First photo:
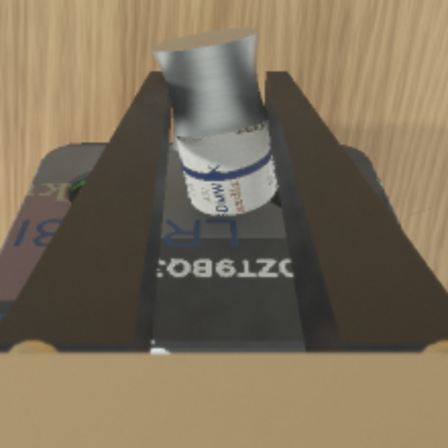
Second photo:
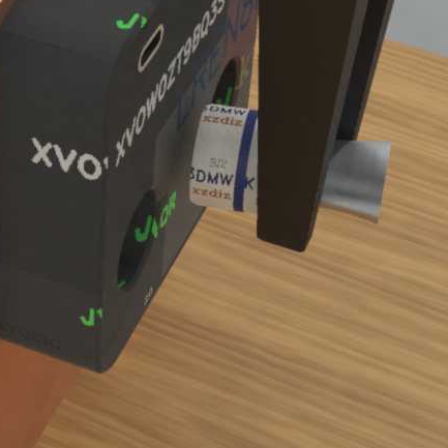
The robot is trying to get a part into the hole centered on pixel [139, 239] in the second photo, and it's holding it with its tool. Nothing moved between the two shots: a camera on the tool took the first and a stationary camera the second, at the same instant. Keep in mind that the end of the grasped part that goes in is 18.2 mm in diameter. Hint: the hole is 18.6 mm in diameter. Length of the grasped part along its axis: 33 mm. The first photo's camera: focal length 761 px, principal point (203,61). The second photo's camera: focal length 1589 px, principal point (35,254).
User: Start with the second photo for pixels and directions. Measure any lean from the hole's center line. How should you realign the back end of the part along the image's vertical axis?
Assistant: Tilt it down
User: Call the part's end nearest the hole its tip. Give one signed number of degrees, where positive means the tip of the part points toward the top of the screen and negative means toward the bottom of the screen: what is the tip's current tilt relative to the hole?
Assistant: -8
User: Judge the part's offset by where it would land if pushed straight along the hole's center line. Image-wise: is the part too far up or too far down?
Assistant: Too far up
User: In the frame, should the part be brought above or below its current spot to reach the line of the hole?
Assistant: Below
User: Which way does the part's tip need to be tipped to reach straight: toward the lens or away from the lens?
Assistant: Away from the lens, by 7°.
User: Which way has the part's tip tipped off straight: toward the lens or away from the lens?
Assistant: Toward the lens, by 7°.
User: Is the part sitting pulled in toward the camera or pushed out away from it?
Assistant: Pushed out away from the camera, 5 mm.
